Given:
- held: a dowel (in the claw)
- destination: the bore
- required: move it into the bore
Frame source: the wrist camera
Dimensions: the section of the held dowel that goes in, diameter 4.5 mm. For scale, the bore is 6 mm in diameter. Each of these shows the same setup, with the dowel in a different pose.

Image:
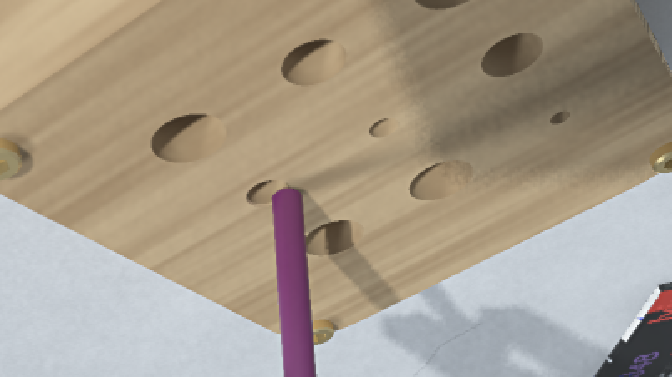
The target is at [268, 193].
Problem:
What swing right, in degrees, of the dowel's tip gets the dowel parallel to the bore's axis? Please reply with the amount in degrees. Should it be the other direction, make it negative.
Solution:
-10
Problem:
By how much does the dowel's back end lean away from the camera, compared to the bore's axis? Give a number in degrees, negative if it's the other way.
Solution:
-3
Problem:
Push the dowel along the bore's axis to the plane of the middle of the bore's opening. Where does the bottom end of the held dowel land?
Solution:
[286, 190]

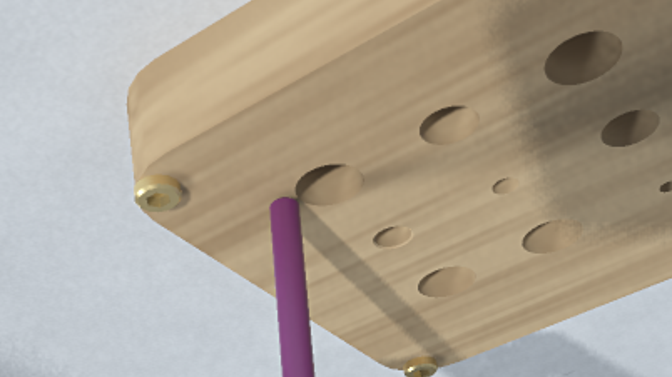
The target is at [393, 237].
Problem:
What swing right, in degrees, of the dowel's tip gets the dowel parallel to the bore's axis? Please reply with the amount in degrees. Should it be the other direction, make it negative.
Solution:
-4
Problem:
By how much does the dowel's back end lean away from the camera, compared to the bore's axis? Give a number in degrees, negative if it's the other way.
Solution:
-4
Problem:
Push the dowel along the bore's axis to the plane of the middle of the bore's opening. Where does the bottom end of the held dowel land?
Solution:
[283, 201]

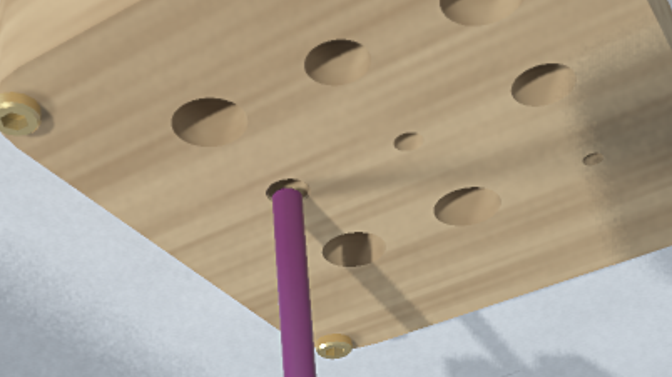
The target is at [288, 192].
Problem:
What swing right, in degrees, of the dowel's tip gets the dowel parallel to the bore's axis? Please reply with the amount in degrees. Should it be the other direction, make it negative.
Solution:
0
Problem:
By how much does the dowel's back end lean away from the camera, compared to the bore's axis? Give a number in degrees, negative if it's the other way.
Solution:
0
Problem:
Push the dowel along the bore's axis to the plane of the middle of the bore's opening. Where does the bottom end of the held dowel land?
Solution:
[286, 192]

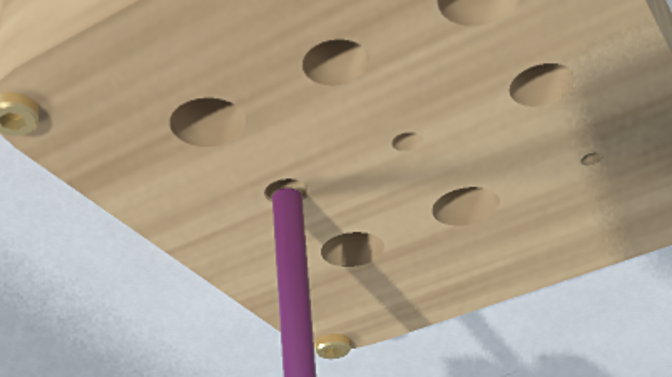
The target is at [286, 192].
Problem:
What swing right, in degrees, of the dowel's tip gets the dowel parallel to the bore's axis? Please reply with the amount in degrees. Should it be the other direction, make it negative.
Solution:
0
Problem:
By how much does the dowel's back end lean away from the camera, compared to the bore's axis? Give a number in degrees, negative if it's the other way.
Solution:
0
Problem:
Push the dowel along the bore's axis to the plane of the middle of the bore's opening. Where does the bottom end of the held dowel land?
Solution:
[286, 192]

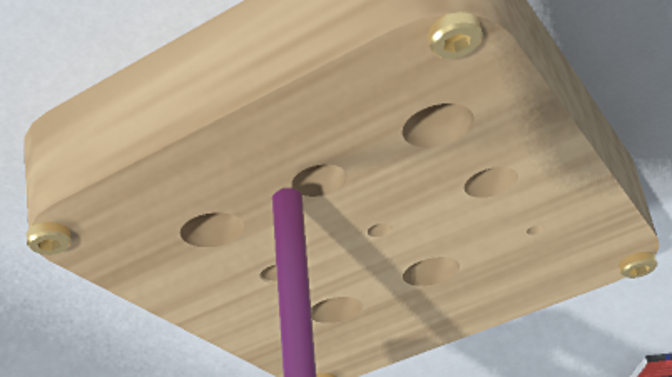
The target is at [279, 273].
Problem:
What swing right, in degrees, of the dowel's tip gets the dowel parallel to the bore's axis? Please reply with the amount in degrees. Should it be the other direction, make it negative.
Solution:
-4
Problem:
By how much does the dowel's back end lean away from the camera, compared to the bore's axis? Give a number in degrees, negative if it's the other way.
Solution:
-3
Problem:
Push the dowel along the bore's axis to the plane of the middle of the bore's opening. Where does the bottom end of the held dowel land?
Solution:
[284, 176]

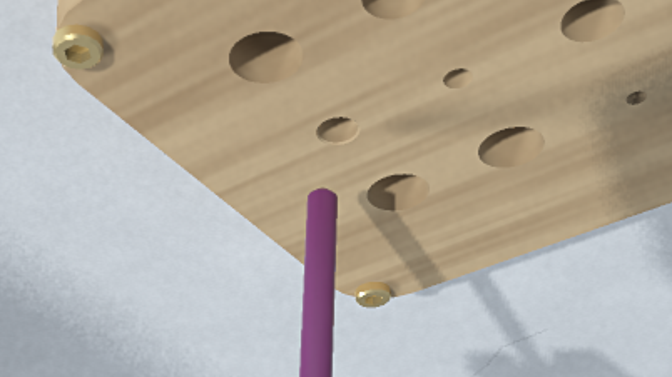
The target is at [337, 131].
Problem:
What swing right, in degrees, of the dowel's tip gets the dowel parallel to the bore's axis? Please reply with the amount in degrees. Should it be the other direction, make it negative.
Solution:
-6
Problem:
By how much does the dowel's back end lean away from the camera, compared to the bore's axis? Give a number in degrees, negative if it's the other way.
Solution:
-1
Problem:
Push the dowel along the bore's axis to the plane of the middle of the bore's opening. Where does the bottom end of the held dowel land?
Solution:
[317, 136]

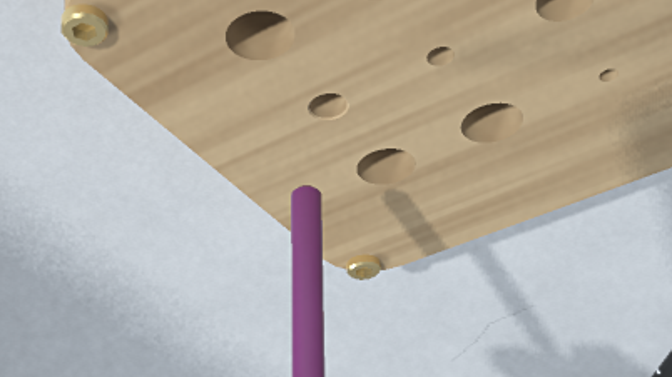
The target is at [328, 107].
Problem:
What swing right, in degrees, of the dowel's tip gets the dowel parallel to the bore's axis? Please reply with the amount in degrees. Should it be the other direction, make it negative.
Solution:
-3
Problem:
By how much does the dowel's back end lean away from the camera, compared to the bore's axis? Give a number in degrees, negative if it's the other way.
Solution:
0
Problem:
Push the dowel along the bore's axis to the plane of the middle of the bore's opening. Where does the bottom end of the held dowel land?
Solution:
[297, 80]
